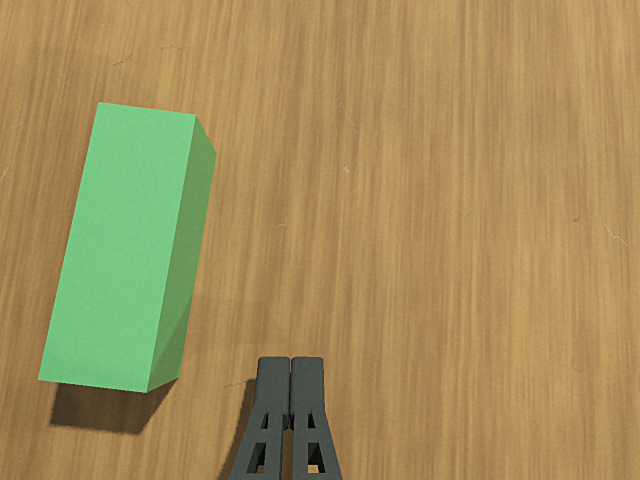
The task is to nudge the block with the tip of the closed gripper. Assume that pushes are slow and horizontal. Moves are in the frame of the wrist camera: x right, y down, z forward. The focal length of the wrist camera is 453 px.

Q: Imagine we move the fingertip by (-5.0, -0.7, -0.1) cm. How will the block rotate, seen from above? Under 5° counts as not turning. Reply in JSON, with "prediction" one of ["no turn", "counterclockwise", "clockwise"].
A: {"prediction": "clockwise"}
